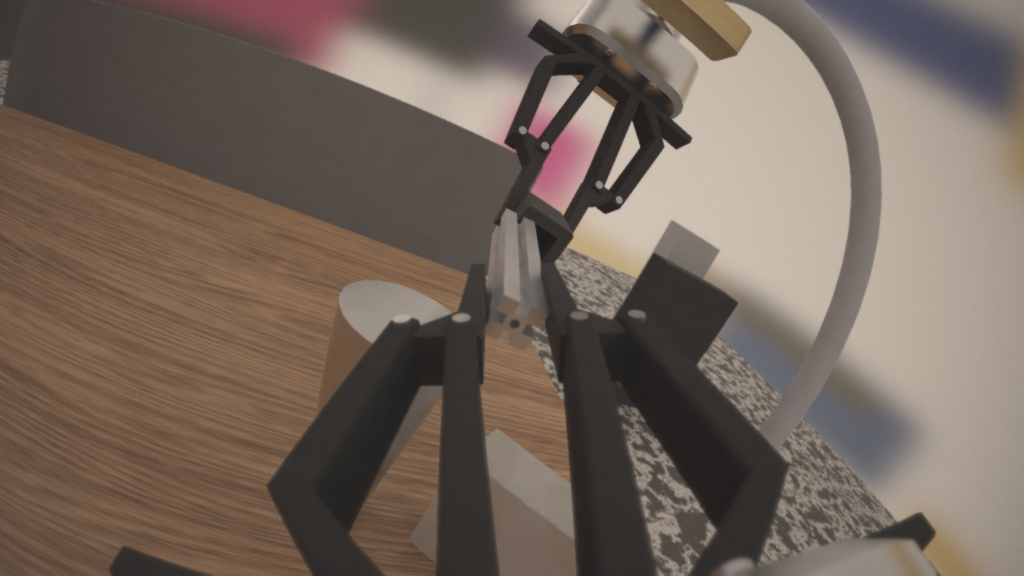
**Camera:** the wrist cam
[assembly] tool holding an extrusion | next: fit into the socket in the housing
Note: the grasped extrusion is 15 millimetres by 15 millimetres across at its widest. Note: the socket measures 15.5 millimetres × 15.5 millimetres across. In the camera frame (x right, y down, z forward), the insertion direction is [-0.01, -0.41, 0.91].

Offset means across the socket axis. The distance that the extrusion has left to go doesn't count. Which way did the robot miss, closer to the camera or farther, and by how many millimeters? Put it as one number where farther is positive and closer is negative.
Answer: -10.5 mm
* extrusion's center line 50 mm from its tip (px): (513, 272)
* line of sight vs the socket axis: 19°
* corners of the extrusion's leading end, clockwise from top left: (506, 208), (534, 222), (519, 247), (492, 234)
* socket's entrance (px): (536, 242)

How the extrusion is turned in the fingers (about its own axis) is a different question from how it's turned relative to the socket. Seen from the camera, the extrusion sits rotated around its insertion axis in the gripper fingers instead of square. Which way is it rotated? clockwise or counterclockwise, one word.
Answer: clockwise

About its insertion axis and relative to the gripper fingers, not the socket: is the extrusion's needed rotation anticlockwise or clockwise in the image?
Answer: anticlockwise
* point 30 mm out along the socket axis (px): (542, 264)

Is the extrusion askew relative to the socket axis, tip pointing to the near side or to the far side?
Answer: near side

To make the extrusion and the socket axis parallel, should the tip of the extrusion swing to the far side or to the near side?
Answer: far side
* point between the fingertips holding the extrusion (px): (513, 282)
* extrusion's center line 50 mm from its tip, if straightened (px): (517, 265)

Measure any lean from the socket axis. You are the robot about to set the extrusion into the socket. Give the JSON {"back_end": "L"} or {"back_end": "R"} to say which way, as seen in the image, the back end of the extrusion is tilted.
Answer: {"back_end": "L"}

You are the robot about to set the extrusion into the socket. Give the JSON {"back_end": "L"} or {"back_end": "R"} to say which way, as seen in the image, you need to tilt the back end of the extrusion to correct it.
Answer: {"back_end": "R"}
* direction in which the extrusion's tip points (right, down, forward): [0.01, -0.47, 0.88]

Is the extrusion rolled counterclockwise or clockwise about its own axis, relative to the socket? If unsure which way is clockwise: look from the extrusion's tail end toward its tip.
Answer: counterclockwise

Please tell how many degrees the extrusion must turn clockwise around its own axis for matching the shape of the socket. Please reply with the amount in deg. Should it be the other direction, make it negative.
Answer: 7
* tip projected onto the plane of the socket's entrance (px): (512, 226)
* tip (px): (513, 228)
